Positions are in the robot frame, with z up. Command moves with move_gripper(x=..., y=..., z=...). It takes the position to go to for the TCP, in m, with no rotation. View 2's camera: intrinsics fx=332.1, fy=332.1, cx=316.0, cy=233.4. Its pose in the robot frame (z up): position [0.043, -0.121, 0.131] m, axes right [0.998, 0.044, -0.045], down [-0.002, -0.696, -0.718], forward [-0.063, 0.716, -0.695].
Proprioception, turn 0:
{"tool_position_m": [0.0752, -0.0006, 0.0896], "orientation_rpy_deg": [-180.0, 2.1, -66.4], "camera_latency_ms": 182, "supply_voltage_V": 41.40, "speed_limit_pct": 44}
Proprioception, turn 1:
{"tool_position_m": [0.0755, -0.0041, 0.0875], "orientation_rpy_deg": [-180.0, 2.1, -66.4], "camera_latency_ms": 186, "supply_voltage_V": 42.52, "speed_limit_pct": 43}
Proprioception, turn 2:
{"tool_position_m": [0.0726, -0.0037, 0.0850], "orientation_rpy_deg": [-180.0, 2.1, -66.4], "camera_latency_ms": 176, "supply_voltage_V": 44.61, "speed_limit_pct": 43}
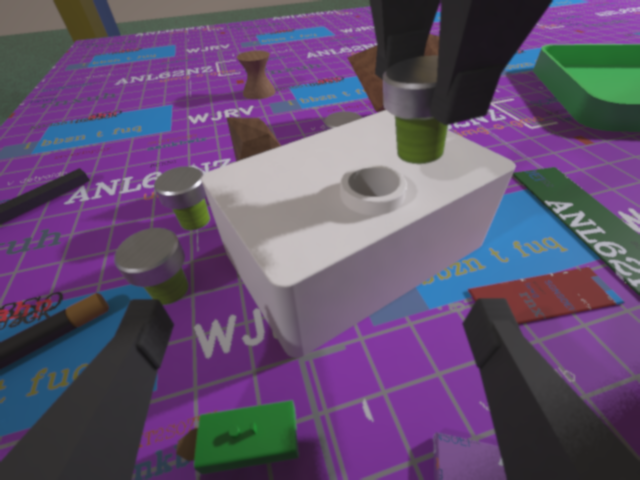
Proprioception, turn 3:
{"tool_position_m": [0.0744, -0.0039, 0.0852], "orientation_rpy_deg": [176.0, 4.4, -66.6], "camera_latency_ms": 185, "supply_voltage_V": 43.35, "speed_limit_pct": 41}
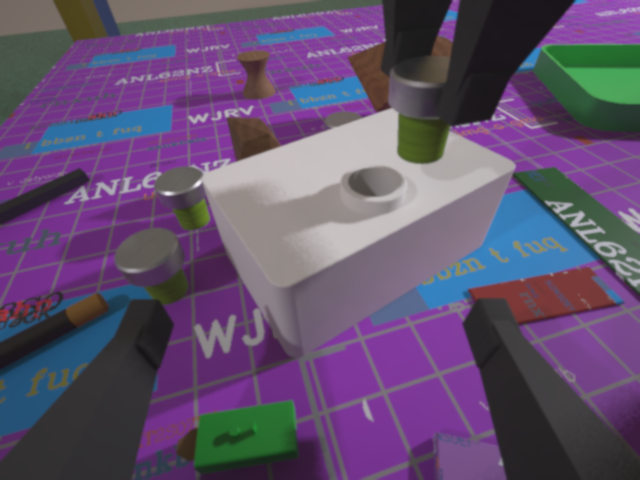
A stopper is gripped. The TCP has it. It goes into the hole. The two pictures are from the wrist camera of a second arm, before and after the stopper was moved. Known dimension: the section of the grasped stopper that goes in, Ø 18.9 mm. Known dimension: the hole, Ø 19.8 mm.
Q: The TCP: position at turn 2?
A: [0.0726, -0.0037, 0.0850]
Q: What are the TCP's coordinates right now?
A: [0.0744, -0.0039, 0.0852]
